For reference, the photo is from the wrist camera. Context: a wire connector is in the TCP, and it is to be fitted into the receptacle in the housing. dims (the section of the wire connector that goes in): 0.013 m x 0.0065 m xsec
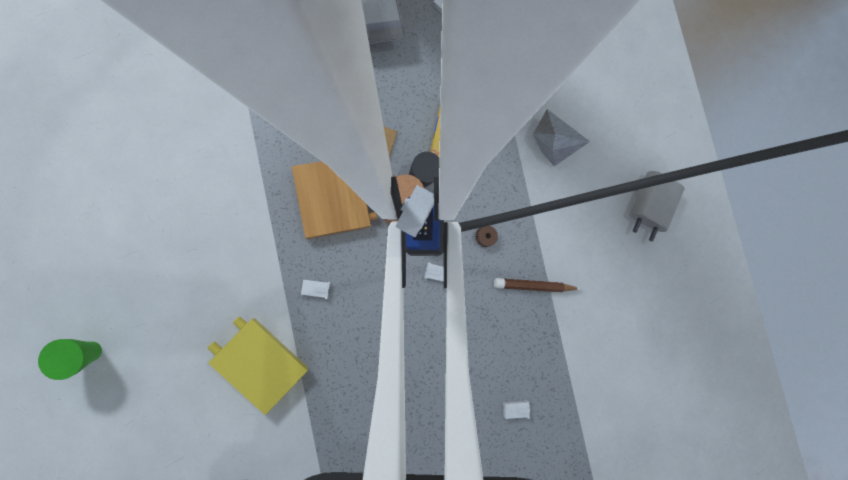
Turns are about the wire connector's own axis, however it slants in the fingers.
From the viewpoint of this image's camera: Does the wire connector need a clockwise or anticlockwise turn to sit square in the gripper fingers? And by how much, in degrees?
27° anticlockwise
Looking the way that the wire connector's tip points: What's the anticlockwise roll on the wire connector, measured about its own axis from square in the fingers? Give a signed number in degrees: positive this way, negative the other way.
-27
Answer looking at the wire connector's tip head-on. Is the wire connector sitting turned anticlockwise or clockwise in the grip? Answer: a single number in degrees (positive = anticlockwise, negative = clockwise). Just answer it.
27
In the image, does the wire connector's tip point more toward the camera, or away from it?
away
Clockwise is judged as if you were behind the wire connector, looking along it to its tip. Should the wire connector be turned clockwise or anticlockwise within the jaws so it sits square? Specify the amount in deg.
27° anticlockwise
